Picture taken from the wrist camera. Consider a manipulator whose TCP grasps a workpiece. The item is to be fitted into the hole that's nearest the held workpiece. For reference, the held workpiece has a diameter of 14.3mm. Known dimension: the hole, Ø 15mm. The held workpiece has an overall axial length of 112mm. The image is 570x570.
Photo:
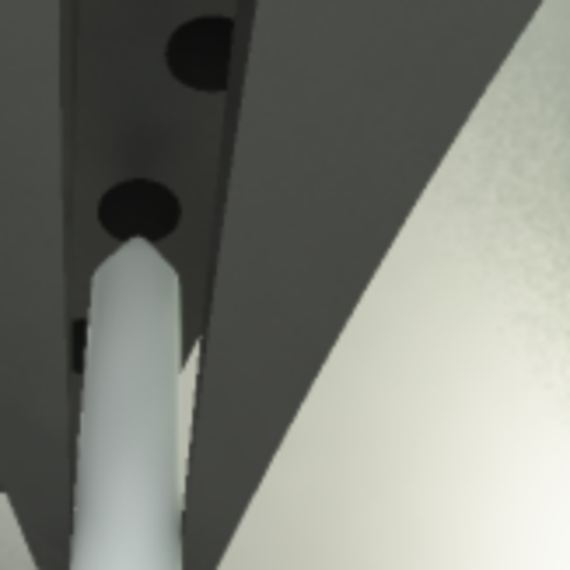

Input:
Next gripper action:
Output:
It's lined up and straight, so push it straight in.
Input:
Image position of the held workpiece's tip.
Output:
(137, 245)
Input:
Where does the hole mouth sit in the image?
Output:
(139, 212)
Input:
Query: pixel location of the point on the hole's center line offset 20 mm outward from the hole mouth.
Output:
(136, 271)
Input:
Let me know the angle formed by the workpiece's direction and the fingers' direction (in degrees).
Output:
90°
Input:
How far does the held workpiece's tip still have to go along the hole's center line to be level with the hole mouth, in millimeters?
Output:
11.9 mm
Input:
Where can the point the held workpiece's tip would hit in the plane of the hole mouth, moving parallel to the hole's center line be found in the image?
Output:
(139, 210)
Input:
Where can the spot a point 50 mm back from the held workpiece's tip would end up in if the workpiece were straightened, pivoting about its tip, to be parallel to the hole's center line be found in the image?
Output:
(128, 434)
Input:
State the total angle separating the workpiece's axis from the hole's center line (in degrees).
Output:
0°
